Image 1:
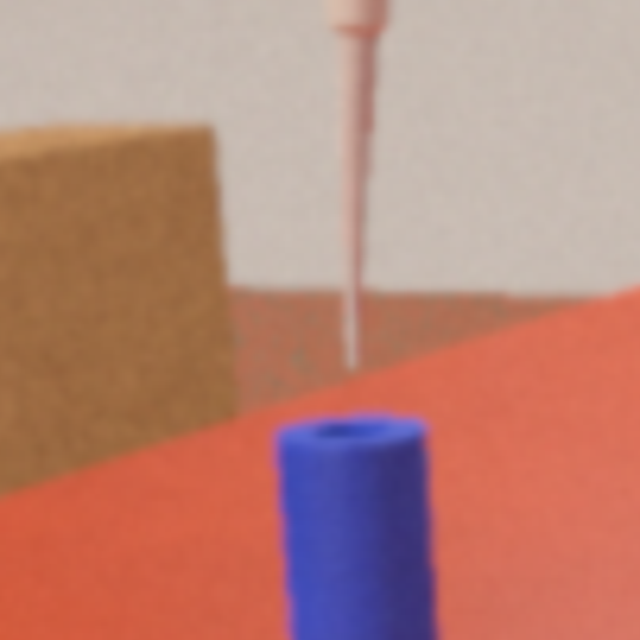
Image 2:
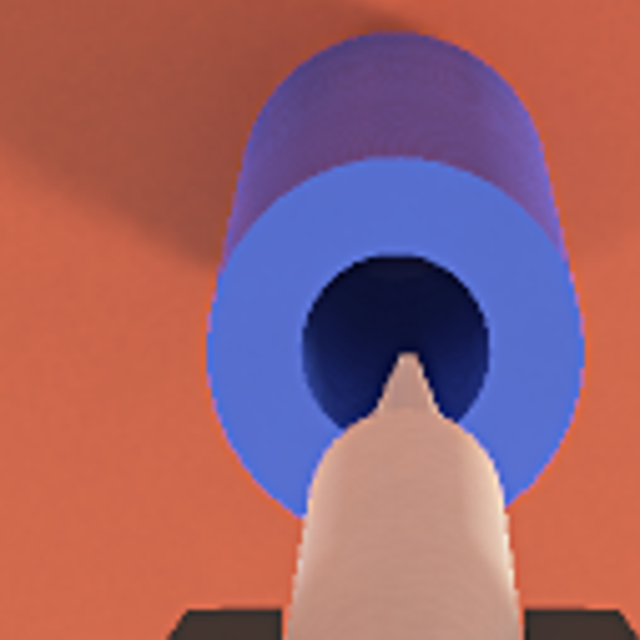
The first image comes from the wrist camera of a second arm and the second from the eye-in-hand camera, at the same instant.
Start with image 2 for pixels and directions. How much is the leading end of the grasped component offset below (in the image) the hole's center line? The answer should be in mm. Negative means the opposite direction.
-1.2
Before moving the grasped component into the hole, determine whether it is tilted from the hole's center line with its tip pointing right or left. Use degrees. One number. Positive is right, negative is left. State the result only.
0
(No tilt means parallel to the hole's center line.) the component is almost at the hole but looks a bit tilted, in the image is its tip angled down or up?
its tip is angled down.
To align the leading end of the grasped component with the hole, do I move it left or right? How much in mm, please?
Left, 0.6 mm
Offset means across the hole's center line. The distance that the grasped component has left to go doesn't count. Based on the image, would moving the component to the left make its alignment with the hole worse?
No
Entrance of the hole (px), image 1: (351, 430)
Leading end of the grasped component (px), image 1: (351, 365)
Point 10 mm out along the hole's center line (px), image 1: (346, 352)
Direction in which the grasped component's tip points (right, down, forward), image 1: [-0.04, 0.92, 0.38]
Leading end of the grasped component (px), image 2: (407, 364)
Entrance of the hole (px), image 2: (395, 349)
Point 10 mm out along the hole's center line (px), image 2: (395, 397)
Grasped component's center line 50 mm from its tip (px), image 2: (405, 552)
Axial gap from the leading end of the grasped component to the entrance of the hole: 8.5 mm
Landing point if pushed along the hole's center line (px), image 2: (407, 325)
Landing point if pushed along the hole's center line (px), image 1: (356, 431)
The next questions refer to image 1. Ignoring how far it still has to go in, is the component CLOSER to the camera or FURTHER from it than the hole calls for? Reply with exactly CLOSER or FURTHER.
CLOSER
